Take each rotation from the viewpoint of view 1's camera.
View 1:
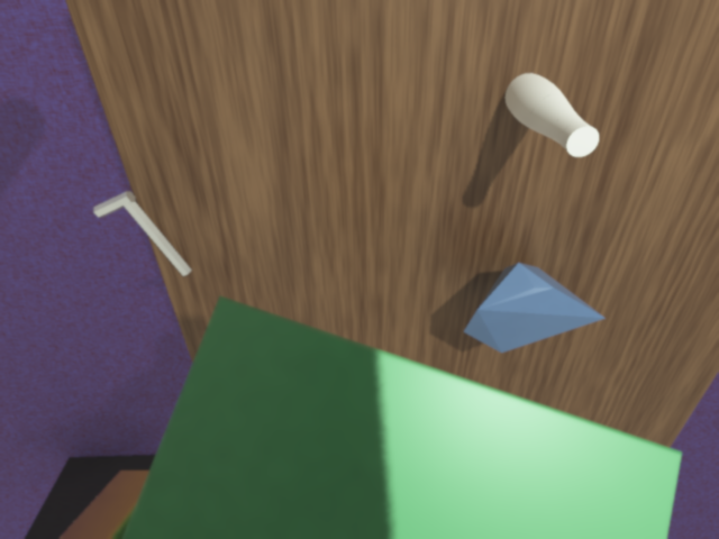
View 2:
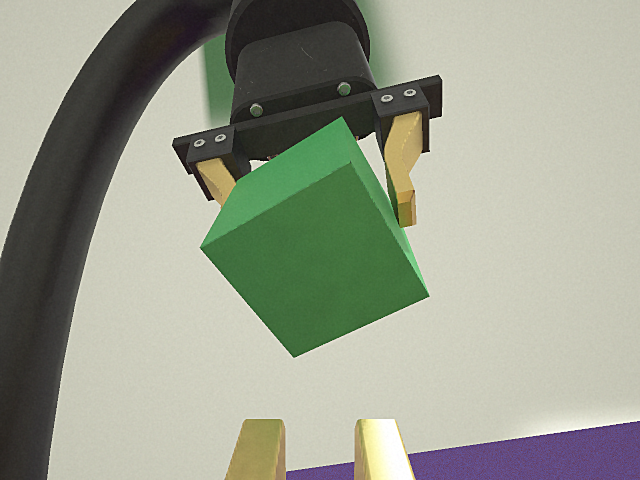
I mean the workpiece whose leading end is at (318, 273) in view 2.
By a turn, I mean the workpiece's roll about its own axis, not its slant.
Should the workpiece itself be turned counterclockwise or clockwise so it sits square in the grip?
counterclockwise
